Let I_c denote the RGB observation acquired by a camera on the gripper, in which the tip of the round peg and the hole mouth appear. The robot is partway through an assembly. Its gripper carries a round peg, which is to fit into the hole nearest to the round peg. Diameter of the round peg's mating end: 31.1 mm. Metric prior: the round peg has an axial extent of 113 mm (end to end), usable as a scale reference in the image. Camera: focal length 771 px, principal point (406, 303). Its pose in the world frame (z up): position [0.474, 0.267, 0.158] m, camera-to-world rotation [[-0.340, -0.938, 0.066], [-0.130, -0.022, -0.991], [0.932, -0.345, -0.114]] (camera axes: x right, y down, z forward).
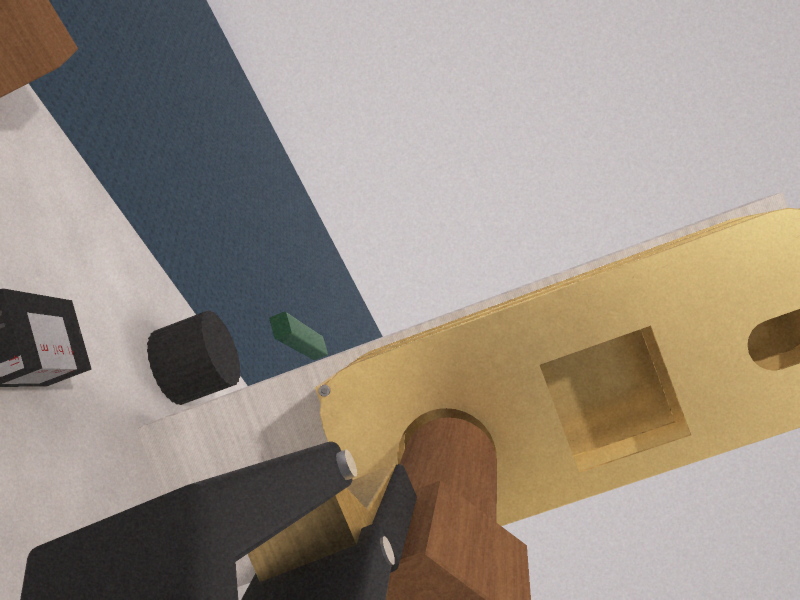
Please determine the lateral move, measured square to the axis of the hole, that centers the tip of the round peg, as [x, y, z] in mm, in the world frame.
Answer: [0.0, 0.0, -1.7]
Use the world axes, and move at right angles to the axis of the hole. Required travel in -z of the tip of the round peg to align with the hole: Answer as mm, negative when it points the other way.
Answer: 2
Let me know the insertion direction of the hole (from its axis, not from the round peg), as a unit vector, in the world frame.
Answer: [0.07, -1.00, 0.00]
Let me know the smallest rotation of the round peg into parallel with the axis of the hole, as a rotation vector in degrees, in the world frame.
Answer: [3, 0, -5]
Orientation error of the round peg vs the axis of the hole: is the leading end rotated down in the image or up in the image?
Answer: Up
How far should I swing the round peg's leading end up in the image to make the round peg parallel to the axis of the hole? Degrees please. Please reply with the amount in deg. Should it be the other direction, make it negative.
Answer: -6
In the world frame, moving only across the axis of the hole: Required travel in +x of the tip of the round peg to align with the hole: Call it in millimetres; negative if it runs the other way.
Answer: 0
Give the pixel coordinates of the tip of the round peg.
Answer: (449, 463)
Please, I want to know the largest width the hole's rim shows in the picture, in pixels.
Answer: 100 px
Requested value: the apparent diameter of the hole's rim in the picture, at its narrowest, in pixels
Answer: 97 px
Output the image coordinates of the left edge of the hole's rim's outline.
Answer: (397, 456)
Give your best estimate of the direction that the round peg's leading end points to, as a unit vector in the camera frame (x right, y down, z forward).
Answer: [0.12, -0.14, 0.98]
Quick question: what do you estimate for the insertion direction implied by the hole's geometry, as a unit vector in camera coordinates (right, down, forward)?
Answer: [0.10, -0.05, 0.99]
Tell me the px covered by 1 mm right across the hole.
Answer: 2.9
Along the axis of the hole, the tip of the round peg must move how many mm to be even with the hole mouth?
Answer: Unclear when looking along the axis: probably 0 to 21 mm. A side view would settle it.
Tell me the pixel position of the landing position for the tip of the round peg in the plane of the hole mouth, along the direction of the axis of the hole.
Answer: (451, 455)
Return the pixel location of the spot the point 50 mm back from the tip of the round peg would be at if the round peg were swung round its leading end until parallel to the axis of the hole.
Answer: (440, 510)
